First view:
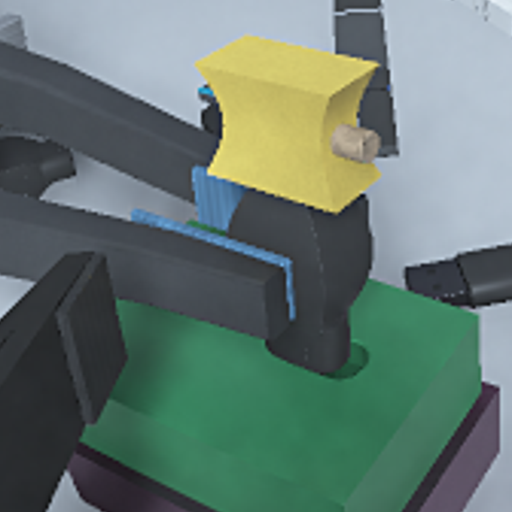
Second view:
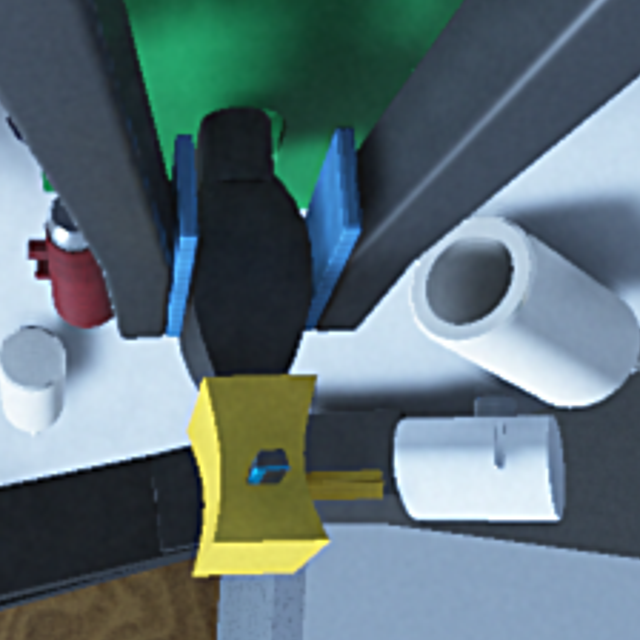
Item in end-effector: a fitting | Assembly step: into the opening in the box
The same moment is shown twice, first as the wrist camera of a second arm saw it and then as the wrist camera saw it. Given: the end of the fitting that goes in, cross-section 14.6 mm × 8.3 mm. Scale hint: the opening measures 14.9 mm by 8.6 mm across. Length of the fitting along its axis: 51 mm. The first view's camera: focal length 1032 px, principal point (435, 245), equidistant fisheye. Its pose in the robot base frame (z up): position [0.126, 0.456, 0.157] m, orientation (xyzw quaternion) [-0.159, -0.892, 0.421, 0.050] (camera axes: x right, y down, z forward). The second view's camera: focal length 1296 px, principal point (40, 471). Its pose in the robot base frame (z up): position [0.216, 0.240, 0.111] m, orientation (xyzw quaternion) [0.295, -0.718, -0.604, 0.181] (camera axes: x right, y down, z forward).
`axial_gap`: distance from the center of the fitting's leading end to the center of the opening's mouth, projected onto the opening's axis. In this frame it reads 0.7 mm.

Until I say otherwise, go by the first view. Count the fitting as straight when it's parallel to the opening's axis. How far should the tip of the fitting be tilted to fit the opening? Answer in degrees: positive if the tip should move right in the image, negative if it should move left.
+4°
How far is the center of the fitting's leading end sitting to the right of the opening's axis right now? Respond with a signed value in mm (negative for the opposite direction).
-2
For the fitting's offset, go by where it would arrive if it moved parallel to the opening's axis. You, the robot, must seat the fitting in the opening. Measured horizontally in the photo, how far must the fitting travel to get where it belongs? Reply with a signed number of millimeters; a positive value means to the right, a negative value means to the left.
+2 mm
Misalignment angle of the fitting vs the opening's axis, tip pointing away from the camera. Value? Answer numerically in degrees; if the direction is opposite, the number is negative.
-6
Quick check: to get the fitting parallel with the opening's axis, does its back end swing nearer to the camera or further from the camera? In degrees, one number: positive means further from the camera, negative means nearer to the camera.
-6
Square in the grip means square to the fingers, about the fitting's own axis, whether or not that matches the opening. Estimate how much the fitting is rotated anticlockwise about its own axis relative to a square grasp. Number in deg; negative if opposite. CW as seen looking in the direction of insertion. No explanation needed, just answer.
-1
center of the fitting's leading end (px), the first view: (308, 350)
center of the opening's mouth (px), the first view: (323, 351)
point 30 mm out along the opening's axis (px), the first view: (299, 206)
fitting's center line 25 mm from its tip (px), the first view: (296, 221)
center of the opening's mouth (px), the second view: (242, 139)
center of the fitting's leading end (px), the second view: (230, 136)
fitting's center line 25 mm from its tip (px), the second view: (242, 337)
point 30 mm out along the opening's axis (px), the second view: (226, 379)
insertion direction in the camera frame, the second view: [0.10, -0.97, 0.21]
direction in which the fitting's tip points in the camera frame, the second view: [-0.02, -0.98, 0.22]
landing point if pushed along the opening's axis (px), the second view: (231, 131)
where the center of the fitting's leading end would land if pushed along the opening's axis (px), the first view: (308, 353)
